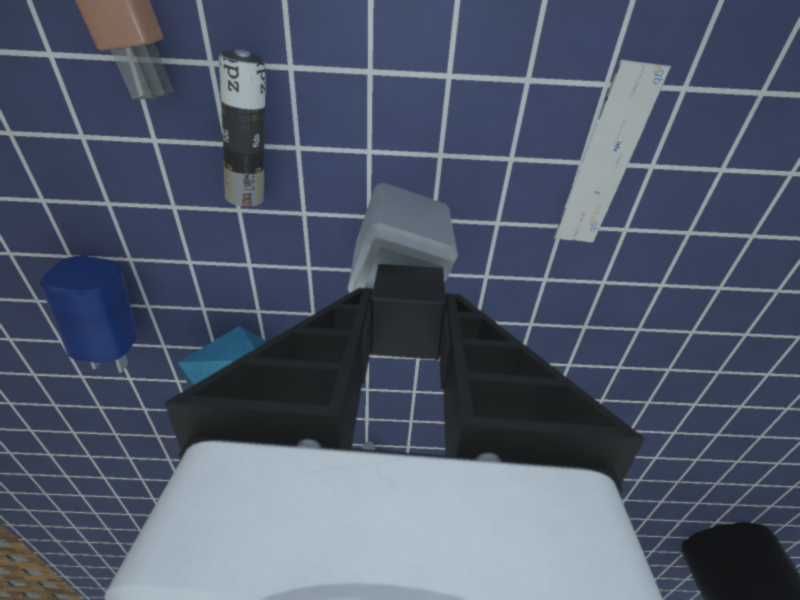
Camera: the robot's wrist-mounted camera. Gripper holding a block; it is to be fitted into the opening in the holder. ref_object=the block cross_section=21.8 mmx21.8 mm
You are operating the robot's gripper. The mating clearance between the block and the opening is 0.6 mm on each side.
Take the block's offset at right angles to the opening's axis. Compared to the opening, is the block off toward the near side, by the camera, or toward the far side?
Toward the far side, 2.2 mm.
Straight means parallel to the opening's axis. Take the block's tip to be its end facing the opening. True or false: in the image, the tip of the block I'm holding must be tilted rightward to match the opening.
False
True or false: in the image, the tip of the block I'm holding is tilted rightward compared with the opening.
True
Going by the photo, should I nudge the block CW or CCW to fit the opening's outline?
Nudge it 17° CW.
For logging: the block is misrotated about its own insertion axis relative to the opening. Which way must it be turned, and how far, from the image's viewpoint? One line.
clockwise 17 degrees
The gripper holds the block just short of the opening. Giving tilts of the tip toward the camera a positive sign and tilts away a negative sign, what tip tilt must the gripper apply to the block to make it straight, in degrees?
+6°
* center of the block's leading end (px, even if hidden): (408, 292)
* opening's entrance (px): (400, 282)
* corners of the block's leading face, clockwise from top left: (380, 264), (441, 268), (435, 319), (378, 315)
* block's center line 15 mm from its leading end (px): (407, 316)
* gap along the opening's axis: 2.9 mm
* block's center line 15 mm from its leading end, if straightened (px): (409, 320)
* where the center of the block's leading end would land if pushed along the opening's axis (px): (408, 288)
